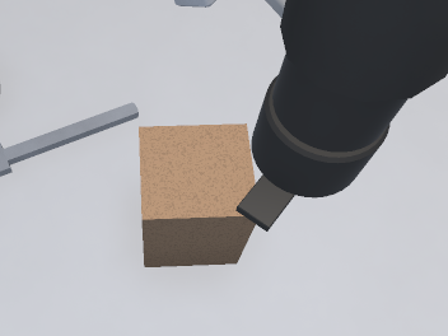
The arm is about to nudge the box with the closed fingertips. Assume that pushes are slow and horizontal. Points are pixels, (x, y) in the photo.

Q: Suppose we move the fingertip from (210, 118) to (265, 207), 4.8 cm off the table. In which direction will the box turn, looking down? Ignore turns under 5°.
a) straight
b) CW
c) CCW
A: b
